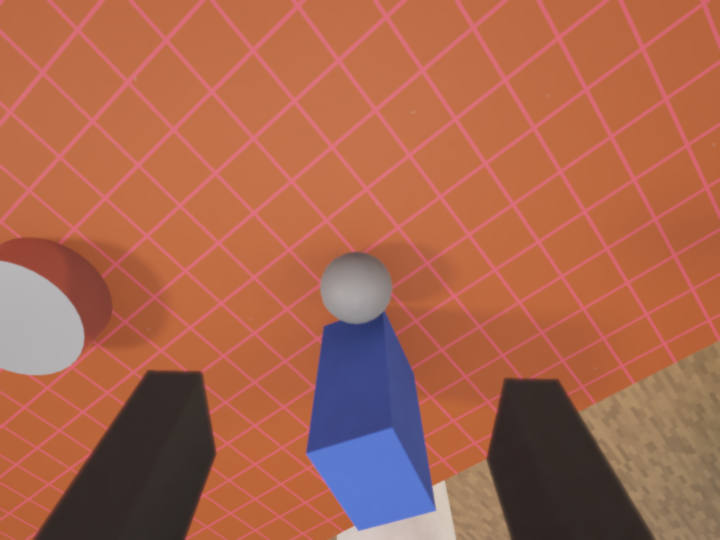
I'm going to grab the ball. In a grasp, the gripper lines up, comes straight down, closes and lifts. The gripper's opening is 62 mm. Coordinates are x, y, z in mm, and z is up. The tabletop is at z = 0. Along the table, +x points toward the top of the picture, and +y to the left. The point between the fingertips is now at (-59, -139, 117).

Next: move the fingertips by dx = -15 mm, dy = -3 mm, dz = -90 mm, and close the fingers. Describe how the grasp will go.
It slips out of the fingers as they lift.
